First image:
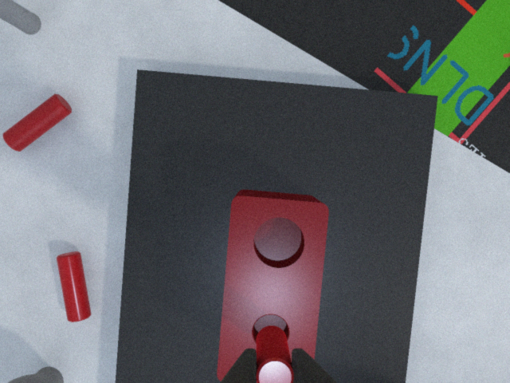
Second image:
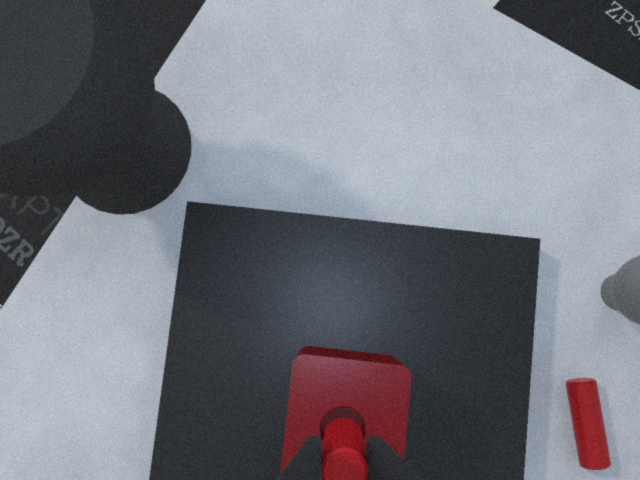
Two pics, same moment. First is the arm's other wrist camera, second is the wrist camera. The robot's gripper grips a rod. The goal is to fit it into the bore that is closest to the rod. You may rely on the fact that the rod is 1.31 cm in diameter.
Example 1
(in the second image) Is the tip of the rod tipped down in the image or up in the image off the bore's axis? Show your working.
Tip at x=343, y=436
30 mm back along its center line: x=344, y=463
If it were straight, that would be at x=345, y=459
The difference has a component of 4.2 px down in the image
At about 3.57 px/mm, that's 4.2 / 3.57 = 1.2 mm
Its rear end leans asin(1.2 / 30) = 2° that way, so its tip points up in the image
Final answer: Up

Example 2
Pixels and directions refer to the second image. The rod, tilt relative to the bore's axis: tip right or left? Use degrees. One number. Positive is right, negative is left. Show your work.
Tip at x=343, y=436
30 mm back along its center line: x=344, y=463
If it were straight, that would be at x=345, y=459
The difference has a component of 1.2 px left
At about 3.45 px/mm, that's 1.2 / 3.45 = 0.3 mm
Its rear end leans asin(0.3 / 30) = 1° that way, so its tip points right
Final answer: 1
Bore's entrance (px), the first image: x=270, y=332
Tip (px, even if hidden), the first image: x=271, y=339
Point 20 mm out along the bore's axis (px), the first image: x=271, y=350
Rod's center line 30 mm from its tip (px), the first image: x=274, y=368
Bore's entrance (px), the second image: x=342, y=430
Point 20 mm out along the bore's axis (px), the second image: x=344, y=443
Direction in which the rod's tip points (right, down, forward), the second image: [0.03, 0.07, 1.00]
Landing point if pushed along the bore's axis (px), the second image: x=342, y=431
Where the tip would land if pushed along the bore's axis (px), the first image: x=270, y=332

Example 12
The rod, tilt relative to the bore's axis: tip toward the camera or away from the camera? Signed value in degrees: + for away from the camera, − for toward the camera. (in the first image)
2

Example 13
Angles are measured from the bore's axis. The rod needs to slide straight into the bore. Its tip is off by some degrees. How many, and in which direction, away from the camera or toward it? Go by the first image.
2 degrees, away from the camera.
